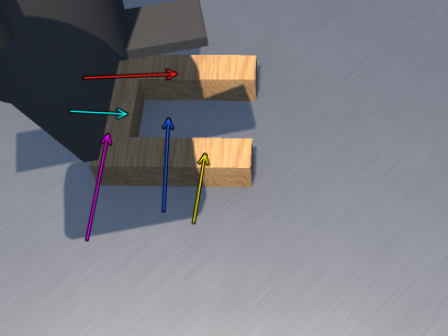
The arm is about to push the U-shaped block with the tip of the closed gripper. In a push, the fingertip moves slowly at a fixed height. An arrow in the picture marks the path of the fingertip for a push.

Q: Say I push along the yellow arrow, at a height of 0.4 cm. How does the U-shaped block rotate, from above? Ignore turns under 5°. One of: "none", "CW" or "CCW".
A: CCW
